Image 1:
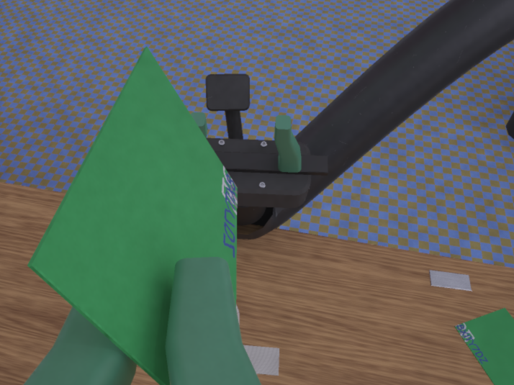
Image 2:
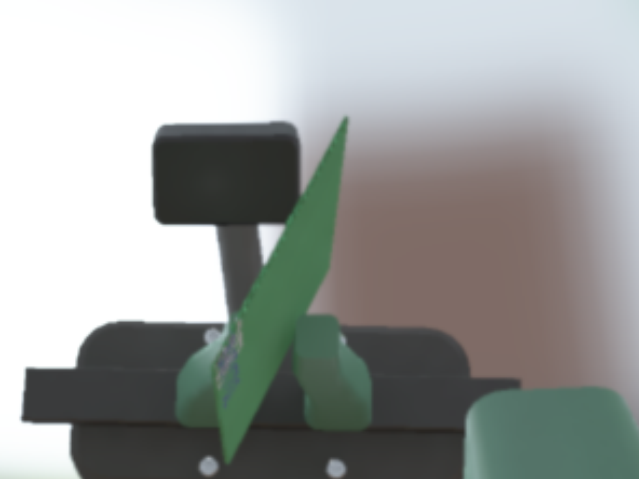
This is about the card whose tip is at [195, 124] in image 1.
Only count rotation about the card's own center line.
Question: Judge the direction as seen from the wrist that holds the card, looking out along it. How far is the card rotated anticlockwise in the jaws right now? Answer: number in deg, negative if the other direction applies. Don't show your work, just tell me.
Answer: 26

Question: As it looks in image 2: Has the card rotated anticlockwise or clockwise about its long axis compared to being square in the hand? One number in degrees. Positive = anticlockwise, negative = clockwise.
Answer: -26

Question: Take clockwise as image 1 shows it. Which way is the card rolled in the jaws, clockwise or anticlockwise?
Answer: Anticlockwise
